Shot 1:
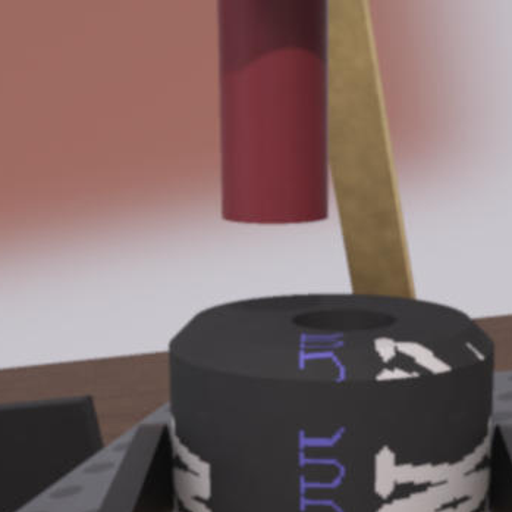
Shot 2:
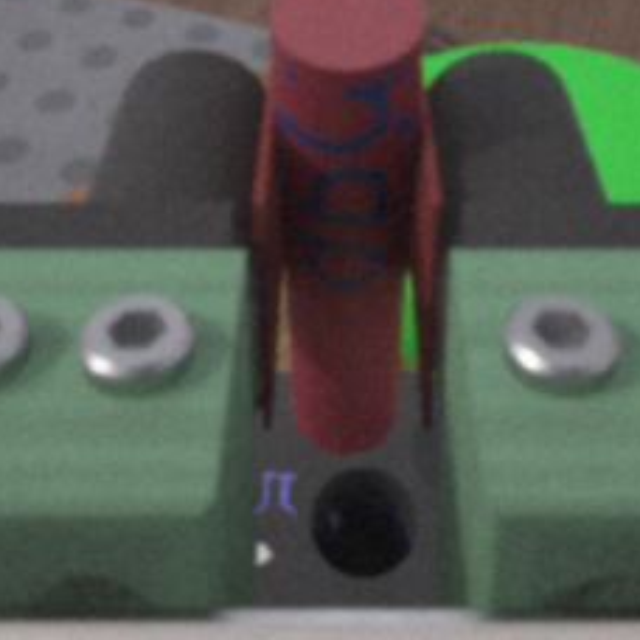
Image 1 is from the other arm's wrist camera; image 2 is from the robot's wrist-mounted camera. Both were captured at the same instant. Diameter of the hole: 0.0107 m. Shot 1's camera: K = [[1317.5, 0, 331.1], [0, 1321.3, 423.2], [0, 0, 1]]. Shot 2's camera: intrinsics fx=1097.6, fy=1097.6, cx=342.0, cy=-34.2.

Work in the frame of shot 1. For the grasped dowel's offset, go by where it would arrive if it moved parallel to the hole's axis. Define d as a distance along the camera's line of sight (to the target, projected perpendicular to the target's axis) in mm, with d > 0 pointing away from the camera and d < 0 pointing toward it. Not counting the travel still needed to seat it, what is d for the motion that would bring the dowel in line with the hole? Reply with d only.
2.1

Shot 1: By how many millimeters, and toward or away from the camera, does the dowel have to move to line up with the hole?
2.1 mm away from the camera.

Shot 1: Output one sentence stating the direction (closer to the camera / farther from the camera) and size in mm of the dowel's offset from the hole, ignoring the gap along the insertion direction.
The dowel is 2.1 mm closer to the camera.

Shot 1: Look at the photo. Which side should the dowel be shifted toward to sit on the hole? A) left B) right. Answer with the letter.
B

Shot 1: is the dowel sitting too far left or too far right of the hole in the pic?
too far left

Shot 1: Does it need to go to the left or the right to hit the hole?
right
